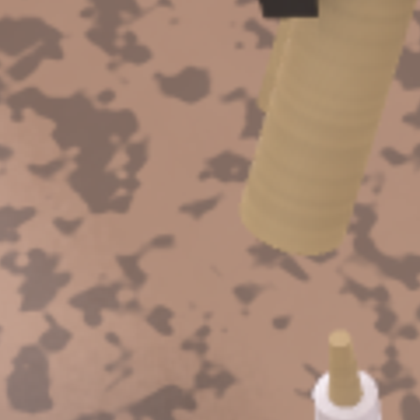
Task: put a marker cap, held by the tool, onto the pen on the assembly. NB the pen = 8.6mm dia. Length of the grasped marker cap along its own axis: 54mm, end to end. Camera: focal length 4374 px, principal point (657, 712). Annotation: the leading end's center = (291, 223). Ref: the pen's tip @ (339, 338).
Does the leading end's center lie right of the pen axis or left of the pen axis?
left
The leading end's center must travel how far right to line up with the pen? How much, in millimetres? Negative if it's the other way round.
4.1
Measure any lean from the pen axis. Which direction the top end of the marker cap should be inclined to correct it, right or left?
It should be inclined to the left.
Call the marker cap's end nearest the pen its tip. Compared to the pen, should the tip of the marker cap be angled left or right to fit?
Right.
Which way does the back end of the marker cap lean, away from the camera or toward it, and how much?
Away from the camera, 15 degrees.
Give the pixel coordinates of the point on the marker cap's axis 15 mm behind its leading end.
(323, 116)
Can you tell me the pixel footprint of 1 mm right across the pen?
8.4
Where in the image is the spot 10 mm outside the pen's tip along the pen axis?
(334, 286)
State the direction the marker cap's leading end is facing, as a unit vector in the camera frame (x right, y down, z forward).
[-0.29, 0.73, 0.62]
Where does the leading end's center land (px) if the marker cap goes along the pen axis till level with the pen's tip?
(306, 353)
